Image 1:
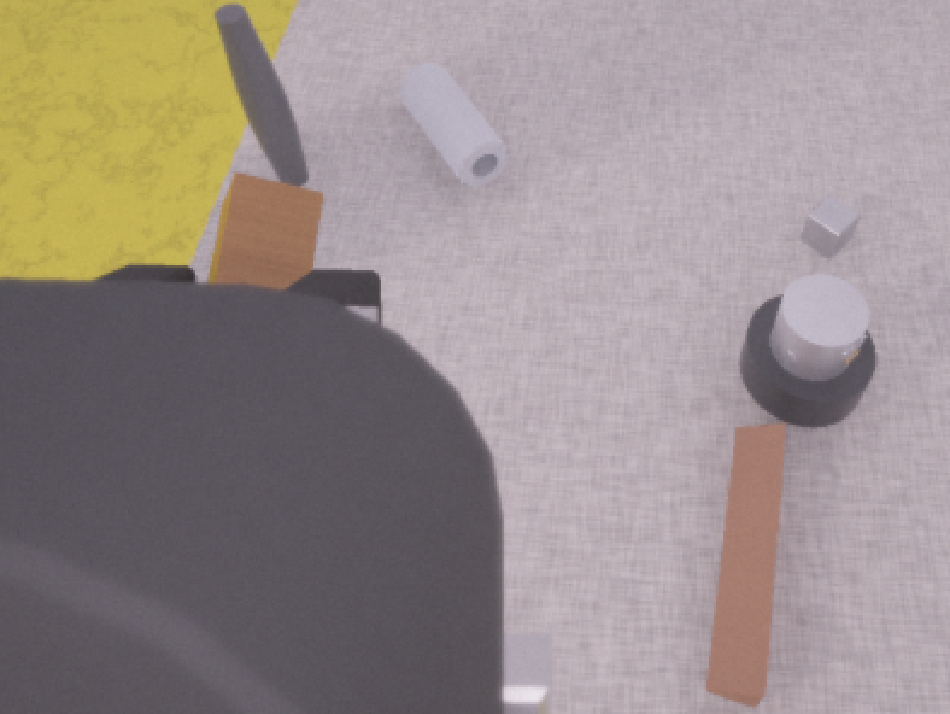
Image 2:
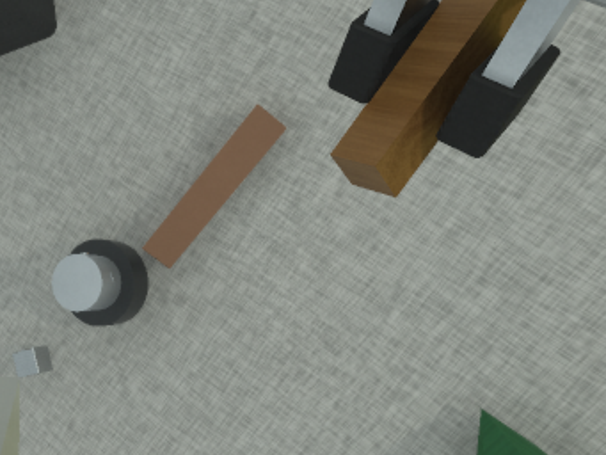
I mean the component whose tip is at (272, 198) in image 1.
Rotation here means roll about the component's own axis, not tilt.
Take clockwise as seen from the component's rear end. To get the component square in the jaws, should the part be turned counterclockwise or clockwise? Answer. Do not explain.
counterclockwise

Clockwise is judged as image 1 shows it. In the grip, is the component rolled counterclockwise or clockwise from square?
clockwise

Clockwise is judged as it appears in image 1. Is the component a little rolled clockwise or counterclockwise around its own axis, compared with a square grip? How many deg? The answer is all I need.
clockwise, 29 degrees
